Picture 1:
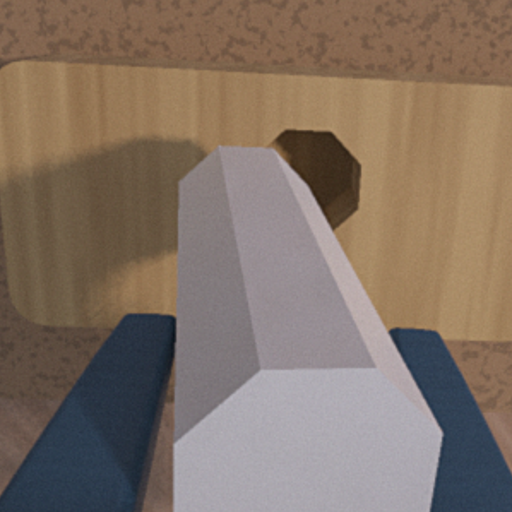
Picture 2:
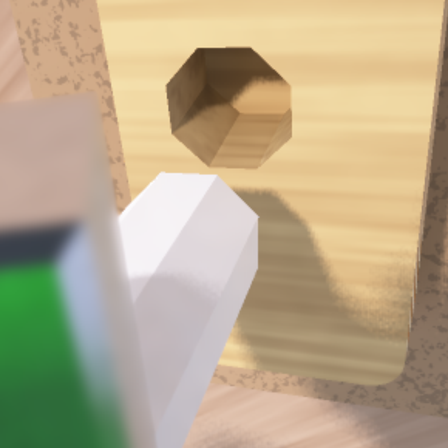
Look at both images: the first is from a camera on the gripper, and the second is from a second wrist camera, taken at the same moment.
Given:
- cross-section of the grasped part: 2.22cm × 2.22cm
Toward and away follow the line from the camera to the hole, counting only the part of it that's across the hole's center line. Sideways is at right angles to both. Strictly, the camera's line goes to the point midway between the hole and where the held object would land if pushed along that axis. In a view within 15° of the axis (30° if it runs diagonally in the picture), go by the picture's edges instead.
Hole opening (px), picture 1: (306, 184)
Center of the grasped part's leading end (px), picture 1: (243, 209)
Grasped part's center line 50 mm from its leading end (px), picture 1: (275, 344)
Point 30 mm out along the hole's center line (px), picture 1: (306, 224)
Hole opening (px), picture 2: (228, 111)
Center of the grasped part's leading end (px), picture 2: (191, 237)
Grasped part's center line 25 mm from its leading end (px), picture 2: (144, 313)
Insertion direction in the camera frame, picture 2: [0.35, -0.65, 0.68]
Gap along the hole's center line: 23.9 mm
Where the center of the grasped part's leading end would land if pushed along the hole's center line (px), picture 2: (229, 167)
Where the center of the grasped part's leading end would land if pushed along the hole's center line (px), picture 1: (252, 179)

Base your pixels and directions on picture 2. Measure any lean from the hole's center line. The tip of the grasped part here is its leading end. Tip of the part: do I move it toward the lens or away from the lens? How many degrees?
Toward the lens, 9°

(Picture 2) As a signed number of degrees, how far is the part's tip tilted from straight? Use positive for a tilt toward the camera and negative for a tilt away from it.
-9°

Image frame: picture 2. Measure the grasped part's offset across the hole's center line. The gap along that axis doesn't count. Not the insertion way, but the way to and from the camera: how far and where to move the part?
9.8 mm closer to the camera

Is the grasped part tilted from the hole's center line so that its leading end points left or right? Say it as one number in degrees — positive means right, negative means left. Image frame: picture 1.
-8

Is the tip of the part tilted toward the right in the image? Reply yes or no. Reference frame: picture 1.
no
